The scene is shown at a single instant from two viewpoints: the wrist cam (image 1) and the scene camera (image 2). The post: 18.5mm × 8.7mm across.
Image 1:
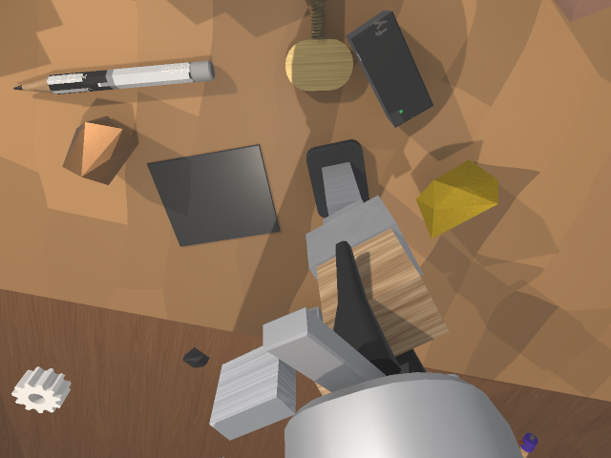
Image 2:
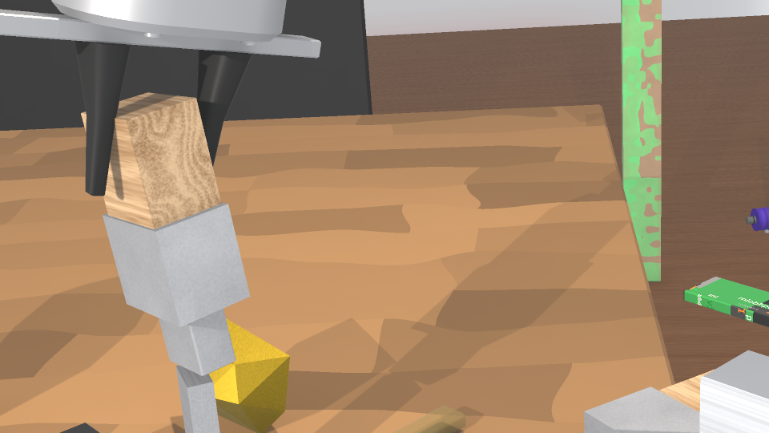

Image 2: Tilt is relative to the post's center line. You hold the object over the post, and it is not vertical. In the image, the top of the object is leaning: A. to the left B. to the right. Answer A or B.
A
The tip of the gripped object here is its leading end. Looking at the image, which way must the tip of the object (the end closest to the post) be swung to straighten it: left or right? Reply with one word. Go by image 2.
left
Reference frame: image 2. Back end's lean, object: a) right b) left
b
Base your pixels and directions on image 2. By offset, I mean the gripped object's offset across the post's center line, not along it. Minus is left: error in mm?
3.3 mm
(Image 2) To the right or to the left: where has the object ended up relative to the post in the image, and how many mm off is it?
To the right, 3.3 mm
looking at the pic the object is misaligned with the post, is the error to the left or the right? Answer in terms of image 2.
to the right
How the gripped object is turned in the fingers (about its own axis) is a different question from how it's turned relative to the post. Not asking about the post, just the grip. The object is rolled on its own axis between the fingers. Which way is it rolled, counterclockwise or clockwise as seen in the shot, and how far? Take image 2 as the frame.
Clockwise, 5°
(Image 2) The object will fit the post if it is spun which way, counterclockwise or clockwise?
clockwise
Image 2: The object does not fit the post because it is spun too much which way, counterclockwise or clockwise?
counterclockwise
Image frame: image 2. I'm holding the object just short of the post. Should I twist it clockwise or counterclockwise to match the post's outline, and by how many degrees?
Clockwise, 18 degrees.
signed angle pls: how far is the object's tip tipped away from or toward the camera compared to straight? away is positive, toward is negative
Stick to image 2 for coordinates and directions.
-2°
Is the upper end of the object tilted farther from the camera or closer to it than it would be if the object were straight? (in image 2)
farther
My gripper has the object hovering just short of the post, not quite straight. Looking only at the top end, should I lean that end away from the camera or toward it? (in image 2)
Toward the camera.
